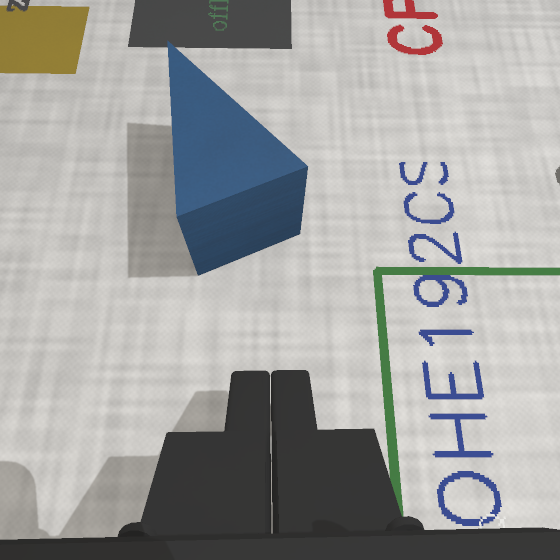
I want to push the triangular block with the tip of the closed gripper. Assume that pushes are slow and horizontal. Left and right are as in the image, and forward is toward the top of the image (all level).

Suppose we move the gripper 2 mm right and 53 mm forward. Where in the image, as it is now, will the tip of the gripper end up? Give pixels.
(277, 208)

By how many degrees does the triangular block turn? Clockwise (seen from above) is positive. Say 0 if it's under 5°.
-11
